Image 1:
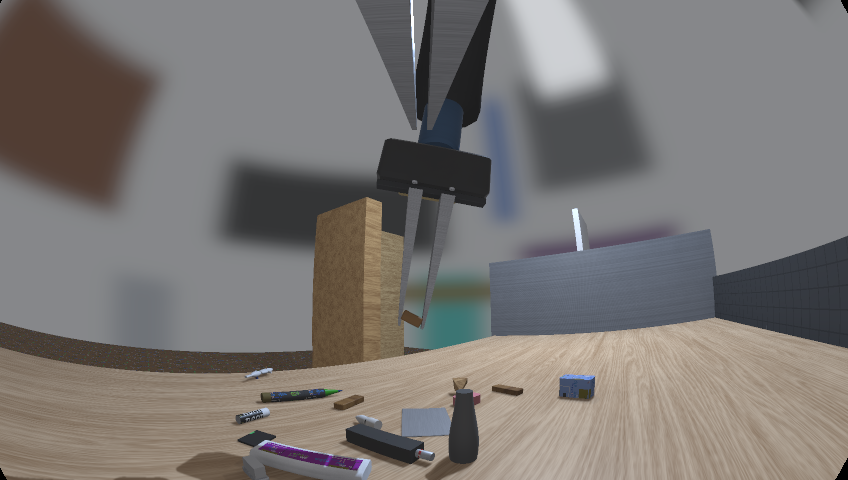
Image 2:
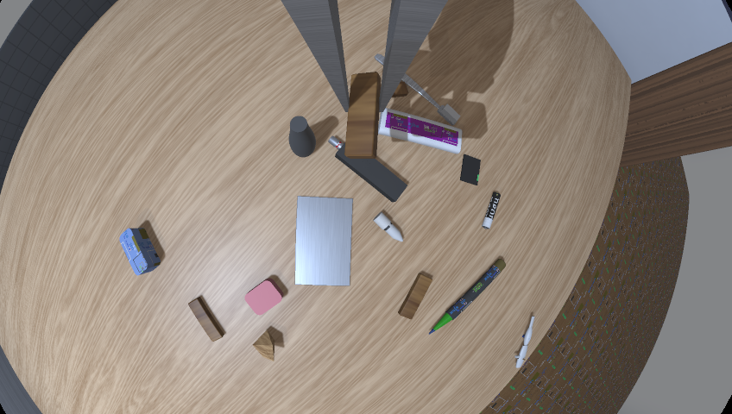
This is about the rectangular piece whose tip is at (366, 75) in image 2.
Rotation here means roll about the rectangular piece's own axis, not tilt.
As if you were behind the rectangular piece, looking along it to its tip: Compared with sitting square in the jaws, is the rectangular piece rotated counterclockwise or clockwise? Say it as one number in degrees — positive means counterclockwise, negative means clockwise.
19
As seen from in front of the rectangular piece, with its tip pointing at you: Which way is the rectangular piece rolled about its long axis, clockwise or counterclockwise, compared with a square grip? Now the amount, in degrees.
Clockwise, 19°
